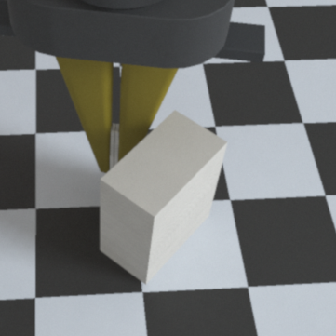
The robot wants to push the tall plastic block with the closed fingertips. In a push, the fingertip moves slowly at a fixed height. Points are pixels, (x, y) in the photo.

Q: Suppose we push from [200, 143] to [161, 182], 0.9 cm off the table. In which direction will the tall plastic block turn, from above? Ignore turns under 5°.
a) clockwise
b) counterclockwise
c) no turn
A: b
